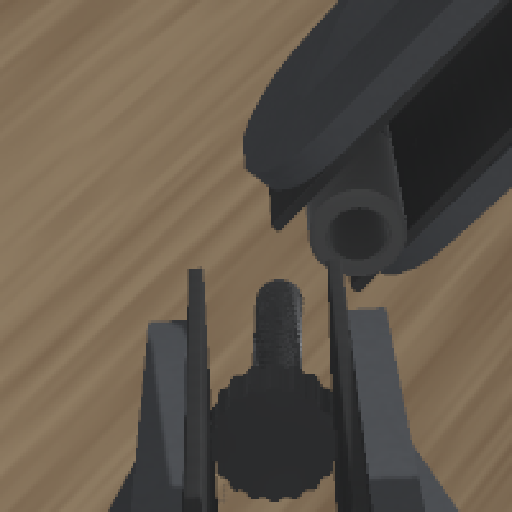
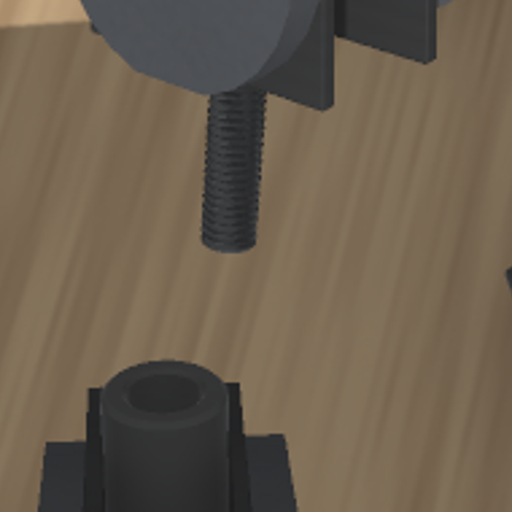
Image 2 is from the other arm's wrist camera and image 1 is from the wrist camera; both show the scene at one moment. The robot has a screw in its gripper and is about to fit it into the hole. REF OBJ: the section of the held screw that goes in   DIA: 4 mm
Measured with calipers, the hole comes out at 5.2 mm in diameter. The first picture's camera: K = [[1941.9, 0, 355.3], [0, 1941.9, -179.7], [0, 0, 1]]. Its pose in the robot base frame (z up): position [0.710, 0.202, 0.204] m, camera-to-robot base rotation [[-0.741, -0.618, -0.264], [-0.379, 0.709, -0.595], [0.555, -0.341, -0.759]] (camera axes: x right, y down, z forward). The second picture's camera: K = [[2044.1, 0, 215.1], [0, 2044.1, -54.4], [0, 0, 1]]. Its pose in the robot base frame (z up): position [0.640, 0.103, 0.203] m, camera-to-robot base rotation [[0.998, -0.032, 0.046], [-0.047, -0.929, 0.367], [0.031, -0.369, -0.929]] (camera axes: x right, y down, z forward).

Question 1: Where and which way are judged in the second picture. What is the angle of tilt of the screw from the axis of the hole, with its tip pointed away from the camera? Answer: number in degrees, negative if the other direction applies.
0.1
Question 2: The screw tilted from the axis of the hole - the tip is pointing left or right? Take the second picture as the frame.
left
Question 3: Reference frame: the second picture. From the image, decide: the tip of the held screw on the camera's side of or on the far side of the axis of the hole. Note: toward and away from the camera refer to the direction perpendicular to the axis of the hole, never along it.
far side
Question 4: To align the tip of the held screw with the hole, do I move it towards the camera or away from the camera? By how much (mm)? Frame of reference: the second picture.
6 mm towards
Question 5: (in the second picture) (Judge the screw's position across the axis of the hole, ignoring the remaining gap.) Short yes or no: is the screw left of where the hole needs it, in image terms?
No
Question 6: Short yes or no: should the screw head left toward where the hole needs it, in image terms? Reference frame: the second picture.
Yes
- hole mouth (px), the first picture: (358, 235)
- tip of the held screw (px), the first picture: (279, 299)
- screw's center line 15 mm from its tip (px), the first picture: (275, 399)
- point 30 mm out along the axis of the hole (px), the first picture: (388, 450)
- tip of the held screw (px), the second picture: (228, 241)
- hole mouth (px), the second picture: (164, 390)
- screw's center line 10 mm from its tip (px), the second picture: (236, 108)
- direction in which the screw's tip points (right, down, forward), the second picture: [-0.06, 0.95, 0.32]
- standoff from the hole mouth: 8 mm
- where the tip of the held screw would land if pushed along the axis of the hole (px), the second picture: (229, 346)
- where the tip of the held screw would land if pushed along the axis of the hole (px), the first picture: (276, 247)
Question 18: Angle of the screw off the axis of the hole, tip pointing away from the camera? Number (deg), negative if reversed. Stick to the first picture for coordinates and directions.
3.1
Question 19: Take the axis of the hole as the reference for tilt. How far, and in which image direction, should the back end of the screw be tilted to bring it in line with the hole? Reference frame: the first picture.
2.6° to the right
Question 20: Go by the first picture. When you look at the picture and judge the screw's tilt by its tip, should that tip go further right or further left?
The tip should go further left.
